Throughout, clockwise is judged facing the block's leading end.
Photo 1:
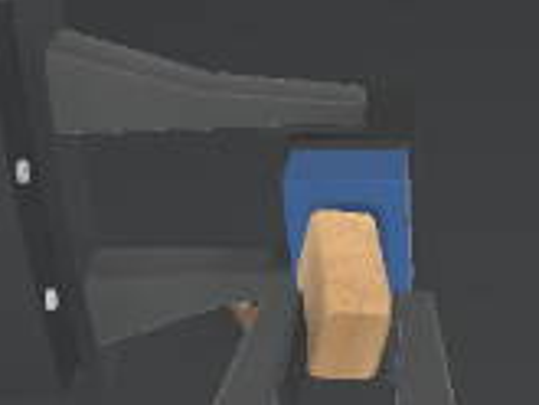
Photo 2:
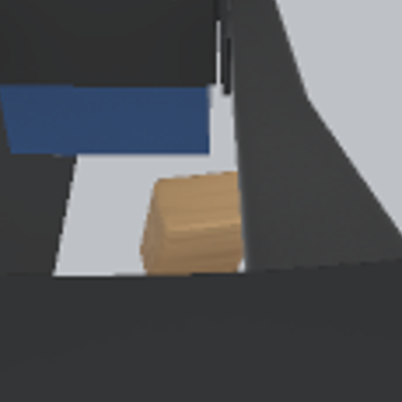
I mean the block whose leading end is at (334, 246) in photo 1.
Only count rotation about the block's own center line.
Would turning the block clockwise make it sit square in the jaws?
Yes
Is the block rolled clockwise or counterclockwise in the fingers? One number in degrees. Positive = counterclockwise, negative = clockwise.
17
